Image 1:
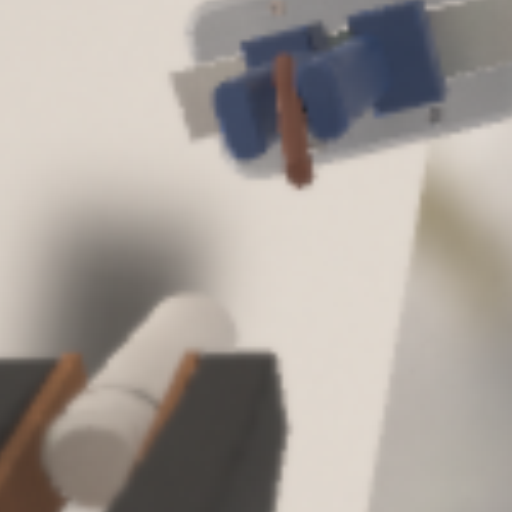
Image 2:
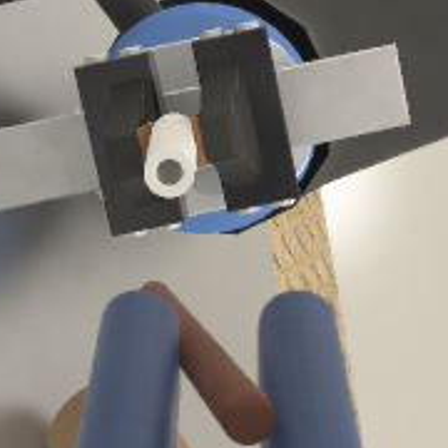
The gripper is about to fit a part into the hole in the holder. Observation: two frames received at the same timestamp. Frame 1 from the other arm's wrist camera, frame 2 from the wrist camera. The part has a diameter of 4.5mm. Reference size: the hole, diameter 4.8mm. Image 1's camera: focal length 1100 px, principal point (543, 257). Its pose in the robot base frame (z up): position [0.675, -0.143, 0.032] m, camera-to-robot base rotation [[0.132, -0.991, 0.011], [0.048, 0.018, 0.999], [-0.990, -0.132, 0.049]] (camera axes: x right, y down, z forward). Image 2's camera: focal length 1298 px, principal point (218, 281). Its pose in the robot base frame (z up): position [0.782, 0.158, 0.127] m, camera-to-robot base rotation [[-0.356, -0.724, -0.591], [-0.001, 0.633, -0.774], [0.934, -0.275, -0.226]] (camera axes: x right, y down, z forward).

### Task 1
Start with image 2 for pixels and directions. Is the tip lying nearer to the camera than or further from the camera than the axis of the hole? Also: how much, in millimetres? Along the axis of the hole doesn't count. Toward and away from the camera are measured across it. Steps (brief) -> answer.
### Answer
Image 2: tip at (153, 297), hole at (169, 173)
Image 1: tip at (299, 175), hole at (193, 334)
Let g be the gap along the axis, d the offset away from image 2's camera, and s the offset to the right in image 2
s ≈ 0.1 mm
In image 2 it looks 16.1 mm out along the axis: 0.27 g + 0.96 d = 16.1
In image 1 it looks 29.6 mm out along the axis: 0.44 g - 0.45 d - 0.77 s = 29.6
Solving: g = 65.7 mm, d = -1.7 mm
Answer: 1.7 mm nearer
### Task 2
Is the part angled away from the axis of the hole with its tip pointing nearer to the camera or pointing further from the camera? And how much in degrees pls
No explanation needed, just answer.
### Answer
13 degrees further
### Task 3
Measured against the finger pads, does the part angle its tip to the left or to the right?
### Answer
Left
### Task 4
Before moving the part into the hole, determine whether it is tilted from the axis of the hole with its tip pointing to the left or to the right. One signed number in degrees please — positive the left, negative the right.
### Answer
8
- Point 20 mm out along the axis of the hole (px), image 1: (238, 273)
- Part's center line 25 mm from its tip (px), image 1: (292, 124)
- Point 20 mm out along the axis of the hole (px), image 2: (164, 206)
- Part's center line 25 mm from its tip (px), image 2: (182, 333)
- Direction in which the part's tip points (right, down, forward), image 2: [-0.17, -0.15, 0.97]
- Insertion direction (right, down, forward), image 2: [0.00, -0.35, 0.94]
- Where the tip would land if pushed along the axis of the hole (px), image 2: (171, 164)
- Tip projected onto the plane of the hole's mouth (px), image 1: (184, 320)
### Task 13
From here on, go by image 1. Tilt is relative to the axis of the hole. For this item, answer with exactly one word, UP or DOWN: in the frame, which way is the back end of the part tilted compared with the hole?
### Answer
UP
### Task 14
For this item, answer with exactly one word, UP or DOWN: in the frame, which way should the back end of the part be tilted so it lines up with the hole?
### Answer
DOWN
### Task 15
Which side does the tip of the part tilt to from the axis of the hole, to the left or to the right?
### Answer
Right
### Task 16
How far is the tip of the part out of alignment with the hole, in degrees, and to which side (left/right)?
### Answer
12 degrees, right
